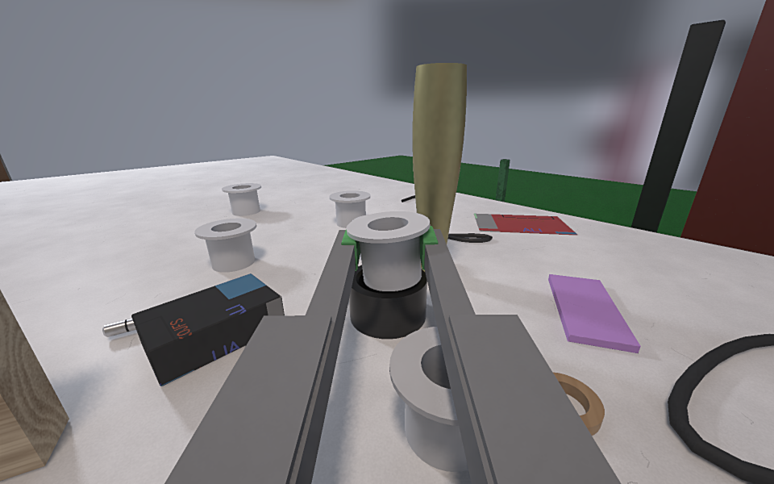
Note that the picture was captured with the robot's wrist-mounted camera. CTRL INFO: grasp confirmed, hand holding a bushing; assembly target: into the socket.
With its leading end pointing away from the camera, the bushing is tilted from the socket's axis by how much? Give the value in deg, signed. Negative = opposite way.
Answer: 0

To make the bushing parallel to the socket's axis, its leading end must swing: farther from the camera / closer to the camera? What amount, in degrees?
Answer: 0°

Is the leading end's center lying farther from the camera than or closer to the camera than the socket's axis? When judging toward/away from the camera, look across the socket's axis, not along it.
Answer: Closer

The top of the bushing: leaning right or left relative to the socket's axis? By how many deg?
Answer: Left, 4°

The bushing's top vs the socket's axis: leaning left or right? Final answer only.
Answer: Left
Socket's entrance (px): [387, 276]
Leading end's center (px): [392, 276]
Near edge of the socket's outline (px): [387, 292]
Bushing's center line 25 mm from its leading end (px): [388, 231]
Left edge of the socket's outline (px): [358, 277]
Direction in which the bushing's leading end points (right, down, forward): [0.08, 0.92, 0.37]
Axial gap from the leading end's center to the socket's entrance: 0.0021 m
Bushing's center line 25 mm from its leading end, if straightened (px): [392, 231]
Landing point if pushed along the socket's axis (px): [392, 279]
